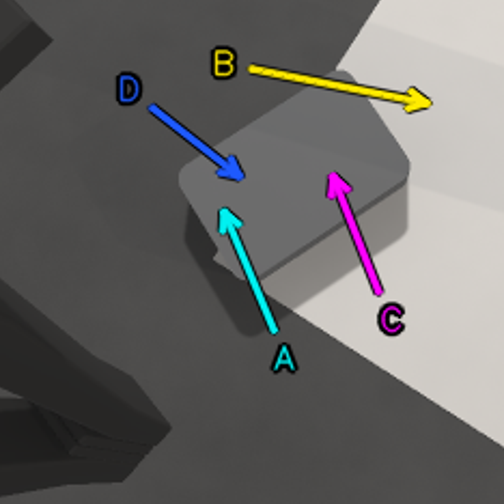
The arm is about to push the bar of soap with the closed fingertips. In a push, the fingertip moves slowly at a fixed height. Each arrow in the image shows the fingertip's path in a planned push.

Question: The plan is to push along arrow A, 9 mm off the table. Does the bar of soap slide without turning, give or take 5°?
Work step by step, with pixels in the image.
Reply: The push goes from (274, 330) to (223, 211).
In the image, it goes mostly up.
The center of mass is at (297, 176).
The push's line passes left of the center of mass.
Pushing up, left of the center of mass, turns it clockwise.
Answer: No
